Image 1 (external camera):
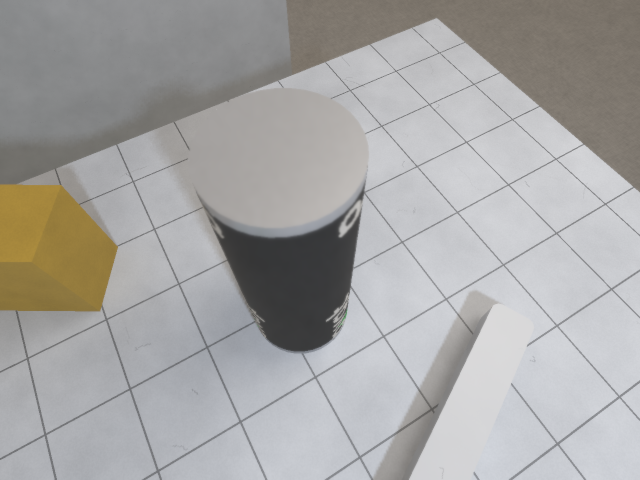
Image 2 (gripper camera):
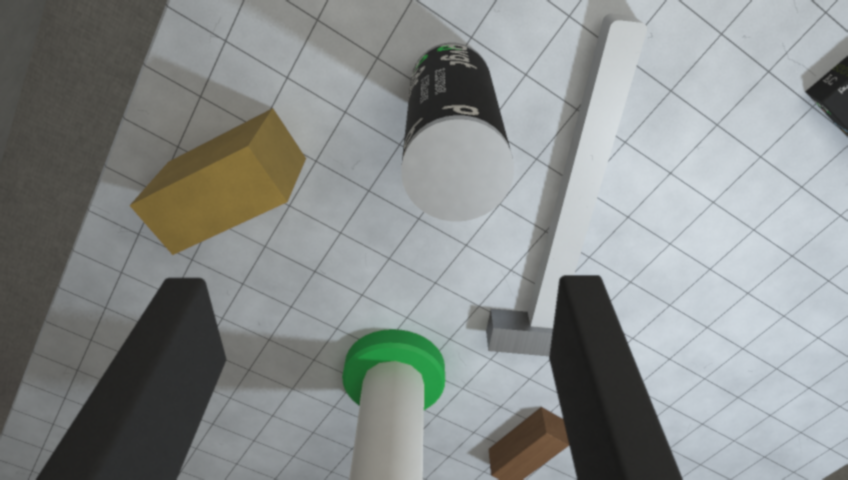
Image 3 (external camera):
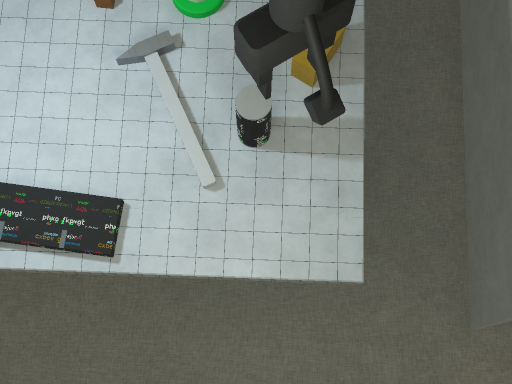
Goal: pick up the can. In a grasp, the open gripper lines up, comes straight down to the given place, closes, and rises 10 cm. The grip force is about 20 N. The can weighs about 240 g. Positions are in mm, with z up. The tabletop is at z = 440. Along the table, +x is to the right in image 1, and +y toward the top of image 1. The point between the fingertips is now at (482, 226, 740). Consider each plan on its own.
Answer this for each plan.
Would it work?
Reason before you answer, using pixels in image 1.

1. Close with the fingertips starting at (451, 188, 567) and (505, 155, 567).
Open fingertips: (205, 127) and (376, 210)
Their height above the table: 127 mm
Way in: clear.
The fingers overlap it by 7 mm from their tips.
Width at the pads: 52 mm
Once gripped, the pads press on it head-on.
Weight: about 240 g
Center of mass: (293, 254), 0 mm horizontally from the middle of where it's gripped
The pads can hold that.
Answer: Yes.

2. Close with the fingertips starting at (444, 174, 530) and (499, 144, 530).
Open fingertips: (204, 221) and (349, 294)
Their height above the table: 90 mm
Way in: clear.
The fingers overlap it by 44 mm from their tips.
Width at the pads: 51 mm
Once gripped, the pads press on it about 10° from head-on.
Weight: about 240 g
Center of mass: (293, 254), 14 mm horizontally from the middle of where it's gripped
The pads can hold that.
Answer: Yes.

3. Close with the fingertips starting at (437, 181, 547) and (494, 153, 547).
Open fingertips: (177, 182) and (335, 248)
Their height above the table: 107 mm
Way in: a finger hits the can at (355, 179).
Answer: No.
